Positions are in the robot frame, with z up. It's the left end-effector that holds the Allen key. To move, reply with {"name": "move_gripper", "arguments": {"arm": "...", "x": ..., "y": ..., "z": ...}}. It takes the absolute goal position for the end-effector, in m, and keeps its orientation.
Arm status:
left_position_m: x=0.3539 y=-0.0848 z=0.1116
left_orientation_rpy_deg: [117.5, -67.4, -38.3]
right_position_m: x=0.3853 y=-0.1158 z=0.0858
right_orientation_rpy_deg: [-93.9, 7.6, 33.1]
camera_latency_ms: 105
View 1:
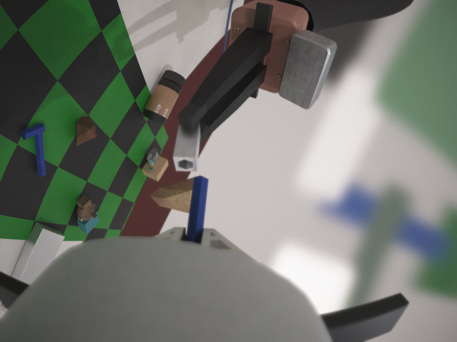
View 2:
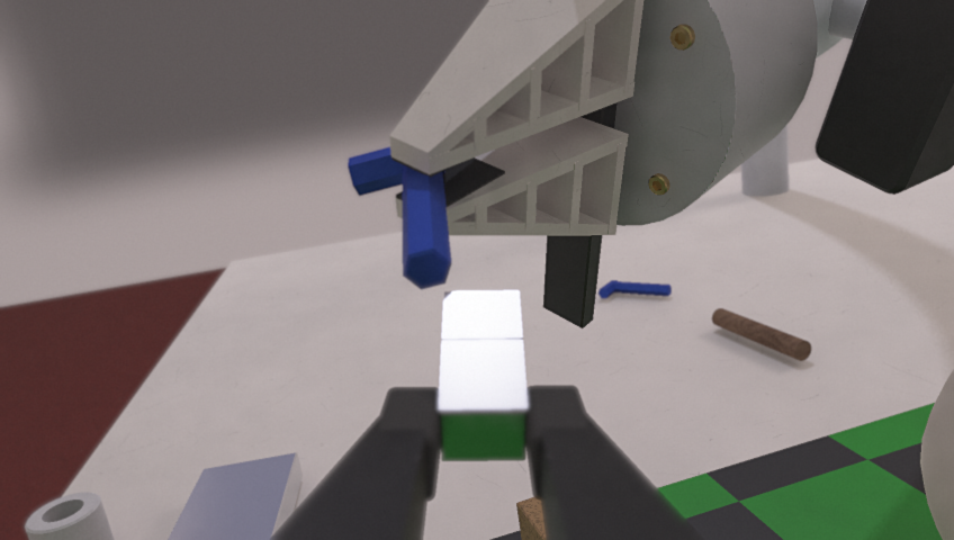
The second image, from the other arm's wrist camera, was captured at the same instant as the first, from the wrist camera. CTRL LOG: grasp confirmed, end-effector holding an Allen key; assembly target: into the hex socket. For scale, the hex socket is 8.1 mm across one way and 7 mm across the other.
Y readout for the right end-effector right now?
-0.1158 m
